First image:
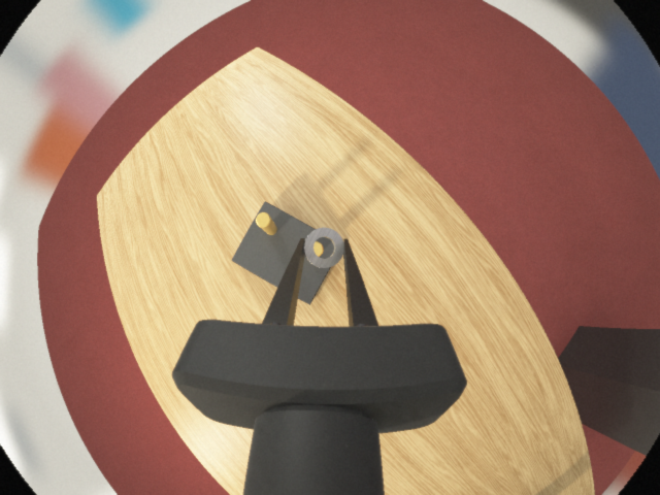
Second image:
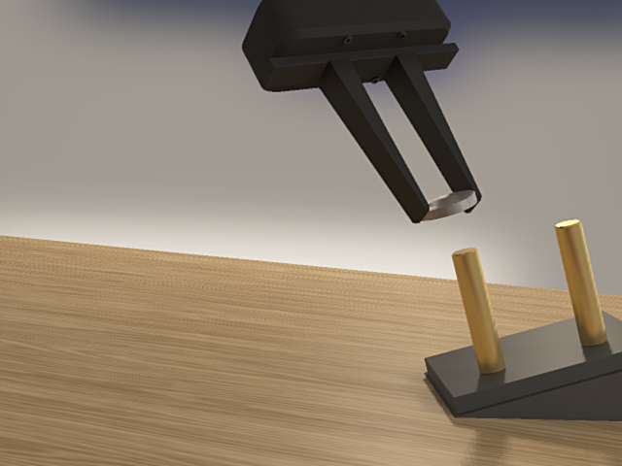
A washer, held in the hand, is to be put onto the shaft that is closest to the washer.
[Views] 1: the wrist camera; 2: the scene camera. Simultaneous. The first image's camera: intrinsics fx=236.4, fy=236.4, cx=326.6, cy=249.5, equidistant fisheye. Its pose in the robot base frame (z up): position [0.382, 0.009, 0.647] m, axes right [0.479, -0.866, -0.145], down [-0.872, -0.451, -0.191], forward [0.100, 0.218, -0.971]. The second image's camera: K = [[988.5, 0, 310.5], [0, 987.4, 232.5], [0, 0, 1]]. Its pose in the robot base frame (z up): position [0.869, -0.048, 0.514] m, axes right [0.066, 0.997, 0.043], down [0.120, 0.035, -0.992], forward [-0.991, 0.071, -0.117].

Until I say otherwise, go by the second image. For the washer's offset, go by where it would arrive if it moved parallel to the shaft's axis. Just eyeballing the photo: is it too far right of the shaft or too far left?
It's too far left.
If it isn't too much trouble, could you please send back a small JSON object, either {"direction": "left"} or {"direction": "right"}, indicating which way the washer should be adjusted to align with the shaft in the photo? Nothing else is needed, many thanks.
{"direction": "right"}
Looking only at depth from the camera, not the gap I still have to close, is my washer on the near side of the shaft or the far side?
It's on the near side.
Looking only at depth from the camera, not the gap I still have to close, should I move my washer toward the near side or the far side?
Toward the far side.
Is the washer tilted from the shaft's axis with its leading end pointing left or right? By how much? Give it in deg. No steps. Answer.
Right, 3°
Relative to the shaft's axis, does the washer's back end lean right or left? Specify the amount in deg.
Left, 3°
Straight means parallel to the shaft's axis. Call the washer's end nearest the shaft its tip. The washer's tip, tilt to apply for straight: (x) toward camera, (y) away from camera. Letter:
x
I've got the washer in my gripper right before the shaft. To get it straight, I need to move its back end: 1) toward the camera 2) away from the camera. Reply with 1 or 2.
2
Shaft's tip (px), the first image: (315, 249)
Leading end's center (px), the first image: (323, 248)
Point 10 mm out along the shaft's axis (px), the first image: (316, 248)
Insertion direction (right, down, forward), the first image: [-0.11, 0.05, 0.99]
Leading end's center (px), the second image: (446, 210)
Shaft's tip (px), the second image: (464, 250)
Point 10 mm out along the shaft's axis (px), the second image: (459, 231)
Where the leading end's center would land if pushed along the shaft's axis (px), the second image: (457, 253)
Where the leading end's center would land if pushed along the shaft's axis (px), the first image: (321, 249)
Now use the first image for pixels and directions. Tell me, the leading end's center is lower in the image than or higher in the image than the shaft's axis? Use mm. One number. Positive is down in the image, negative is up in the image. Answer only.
0
